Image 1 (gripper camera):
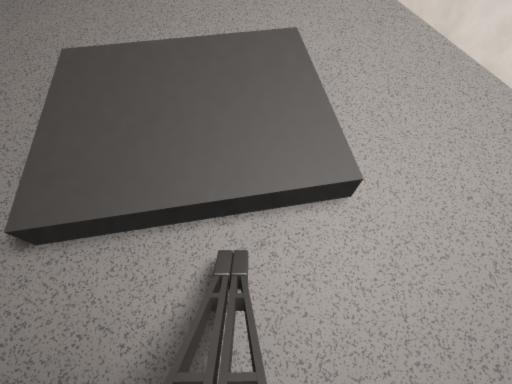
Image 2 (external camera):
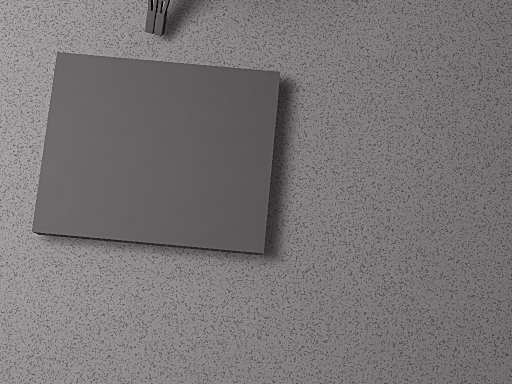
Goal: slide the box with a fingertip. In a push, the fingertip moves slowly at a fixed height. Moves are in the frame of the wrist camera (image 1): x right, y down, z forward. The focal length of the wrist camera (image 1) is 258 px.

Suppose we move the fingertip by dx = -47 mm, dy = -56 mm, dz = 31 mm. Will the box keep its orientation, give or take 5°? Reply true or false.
false
